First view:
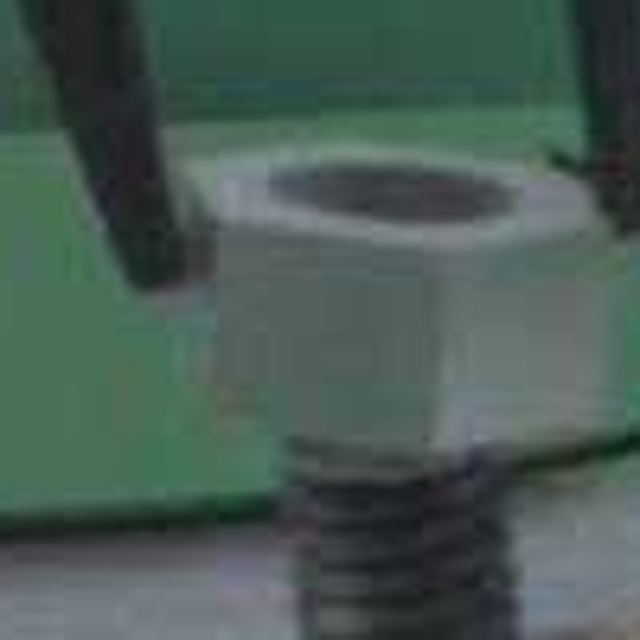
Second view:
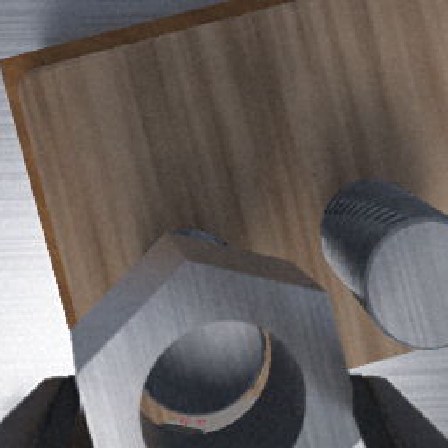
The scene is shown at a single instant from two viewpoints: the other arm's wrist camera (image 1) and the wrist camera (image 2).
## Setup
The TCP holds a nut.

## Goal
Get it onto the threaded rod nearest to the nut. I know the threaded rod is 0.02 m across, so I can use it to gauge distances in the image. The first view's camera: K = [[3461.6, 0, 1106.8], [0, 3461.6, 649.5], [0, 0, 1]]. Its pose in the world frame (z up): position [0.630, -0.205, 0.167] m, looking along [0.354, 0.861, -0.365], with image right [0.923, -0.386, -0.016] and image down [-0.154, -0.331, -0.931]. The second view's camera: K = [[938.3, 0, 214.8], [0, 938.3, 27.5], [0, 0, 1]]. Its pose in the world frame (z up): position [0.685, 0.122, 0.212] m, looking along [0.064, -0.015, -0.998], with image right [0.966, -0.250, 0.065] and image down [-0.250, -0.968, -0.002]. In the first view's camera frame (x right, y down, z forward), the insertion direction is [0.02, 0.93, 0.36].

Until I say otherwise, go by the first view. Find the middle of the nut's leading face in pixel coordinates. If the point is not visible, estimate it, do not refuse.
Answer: (386, 390)

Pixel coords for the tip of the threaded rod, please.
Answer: (390, 429)

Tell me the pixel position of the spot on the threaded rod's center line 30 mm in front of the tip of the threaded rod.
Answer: (356, 76)

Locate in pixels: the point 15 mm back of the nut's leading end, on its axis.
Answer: (394, 215)

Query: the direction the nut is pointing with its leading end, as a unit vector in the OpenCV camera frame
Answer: [-0.12, 0.93, 0.34]

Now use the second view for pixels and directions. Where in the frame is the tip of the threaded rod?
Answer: (198, 350)

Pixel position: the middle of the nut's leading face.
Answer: (199, 358)

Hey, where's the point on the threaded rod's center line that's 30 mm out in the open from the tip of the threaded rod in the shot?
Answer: (210, 442)

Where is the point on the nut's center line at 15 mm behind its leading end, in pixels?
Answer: (221, 400)

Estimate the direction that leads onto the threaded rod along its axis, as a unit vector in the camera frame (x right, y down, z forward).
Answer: [-0.07, 0.00, 1.00]

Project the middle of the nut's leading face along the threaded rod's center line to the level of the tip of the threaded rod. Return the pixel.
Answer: (197, 350)

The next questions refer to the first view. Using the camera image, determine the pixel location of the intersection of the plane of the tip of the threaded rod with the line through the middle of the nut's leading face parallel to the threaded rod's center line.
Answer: (390, 429)

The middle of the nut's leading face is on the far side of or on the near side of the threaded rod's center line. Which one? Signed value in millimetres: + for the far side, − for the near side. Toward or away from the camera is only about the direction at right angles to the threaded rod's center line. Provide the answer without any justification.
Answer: 0.0

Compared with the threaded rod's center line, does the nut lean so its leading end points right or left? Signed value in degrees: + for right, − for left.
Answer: -7.6

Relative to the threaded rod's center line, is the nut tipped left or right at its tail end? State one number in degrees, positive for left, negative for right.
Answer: -7.6

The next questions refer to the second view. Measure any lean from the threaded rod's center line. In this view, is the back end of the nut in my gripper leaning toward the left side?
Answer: No

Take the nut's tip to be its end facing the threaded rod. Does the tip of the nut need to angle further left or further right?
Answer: Further right
